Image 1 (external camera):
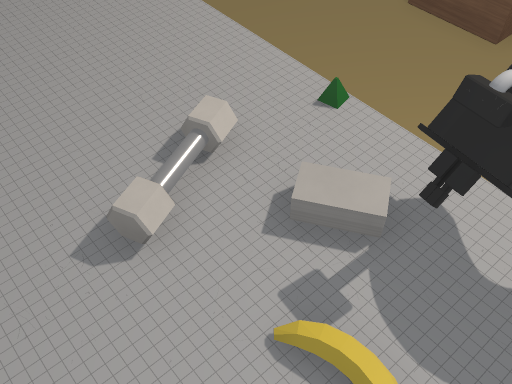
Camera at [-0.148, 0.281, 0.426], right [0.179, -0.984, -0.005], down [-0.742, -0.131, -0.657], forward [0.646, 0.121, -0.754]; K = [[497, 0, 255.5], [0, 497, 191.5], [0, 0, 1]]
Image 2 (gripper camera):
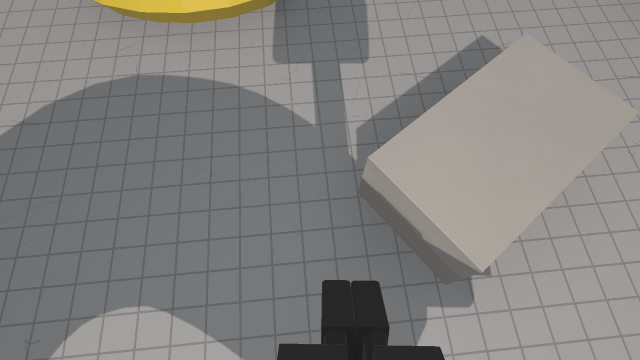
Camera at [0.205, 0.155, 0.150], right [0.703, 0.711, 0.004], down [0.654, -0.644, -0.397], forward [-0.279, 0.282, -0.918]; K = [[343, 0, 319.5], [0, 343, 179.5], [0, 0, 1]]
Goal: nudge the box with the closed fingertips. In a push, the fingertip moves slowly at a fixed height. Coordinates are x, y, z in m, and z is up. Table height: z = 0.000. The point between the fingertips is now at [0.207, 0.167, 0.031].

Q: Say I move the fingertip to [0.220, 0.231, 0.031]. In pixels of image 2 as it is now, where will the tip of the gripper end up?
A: [494, 202]

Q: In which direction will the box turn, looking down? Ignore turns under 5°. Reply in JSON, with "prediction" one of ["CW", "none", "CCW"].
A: {"prediction": "CCW"}
